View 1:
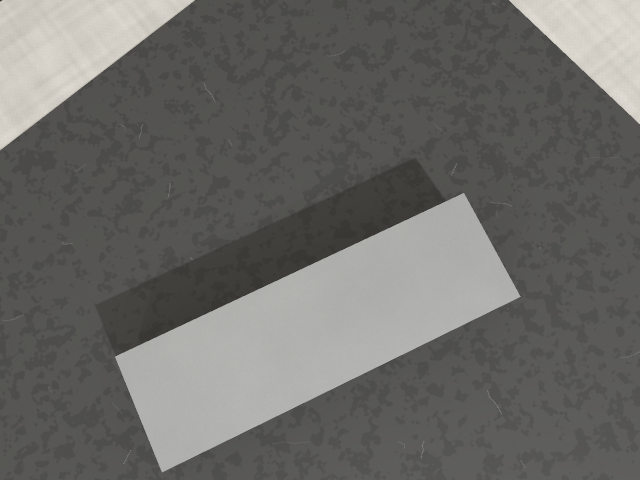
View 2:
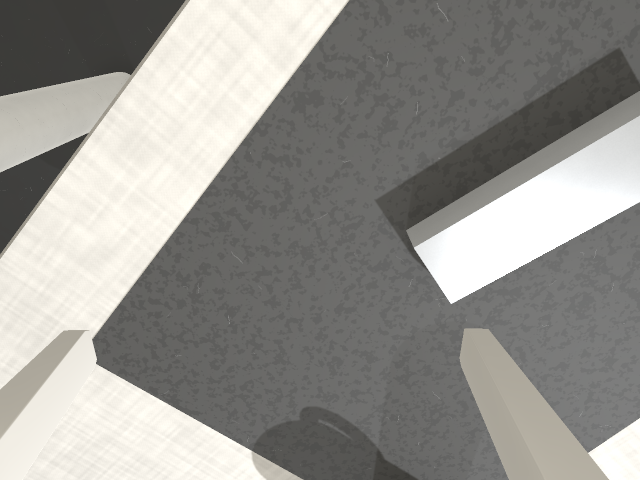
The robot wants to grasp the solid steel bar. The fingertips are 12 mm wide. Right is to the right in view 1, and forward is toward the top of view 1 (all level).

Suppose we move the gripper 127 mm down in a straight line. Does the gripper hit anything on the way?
No
